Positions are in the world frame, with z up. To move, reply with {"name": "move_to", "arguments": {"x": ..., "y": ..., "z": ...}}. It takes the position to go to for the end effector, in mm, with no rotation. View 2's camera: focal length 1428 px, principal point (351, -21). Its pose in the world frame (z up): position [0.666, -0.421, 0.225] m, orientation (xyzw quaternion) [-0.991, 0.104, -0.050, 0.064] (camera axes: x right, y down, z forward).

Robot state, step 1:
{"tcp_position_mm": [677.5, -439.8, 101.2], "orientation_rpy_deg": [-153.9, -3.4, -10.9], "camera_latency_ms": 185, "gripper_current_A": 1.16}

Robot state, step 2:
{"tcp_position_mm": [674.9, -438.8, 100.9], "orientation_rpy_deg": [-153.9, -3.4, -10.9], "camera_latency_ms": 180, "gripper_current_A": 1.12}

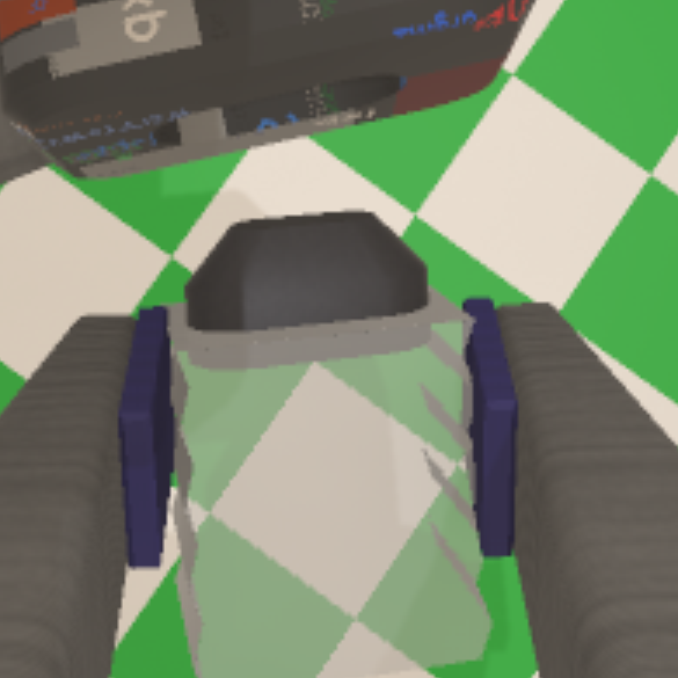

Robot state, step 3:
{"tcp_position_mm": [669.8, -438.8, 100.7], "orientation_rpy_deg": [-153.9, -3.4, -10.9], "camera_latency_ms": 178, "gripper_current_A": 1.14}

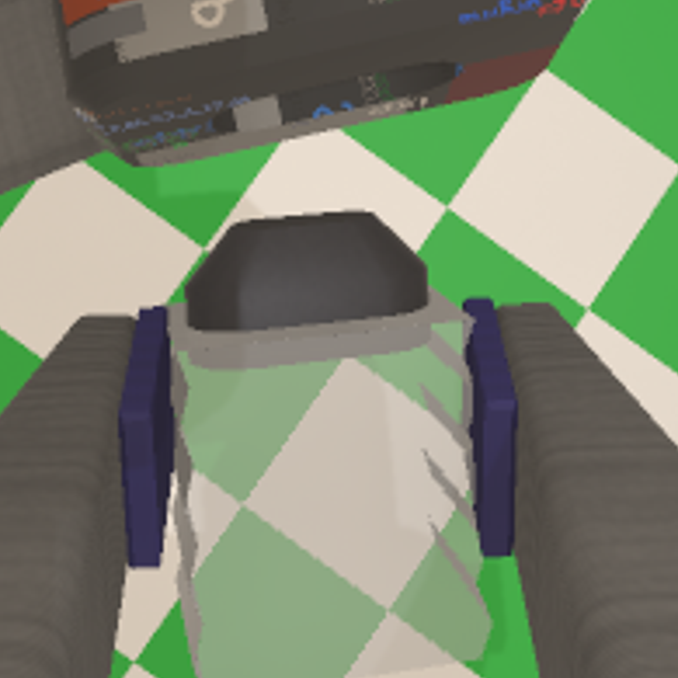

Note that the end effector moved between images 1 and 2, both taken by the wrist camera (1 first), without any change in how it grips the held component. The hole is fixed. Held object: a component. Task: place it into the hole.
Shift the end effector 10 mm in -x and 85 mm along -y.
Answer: {"name": "move_to", "arguments": {"x": 659.8, "y": -523.8, "z": 100.7}}
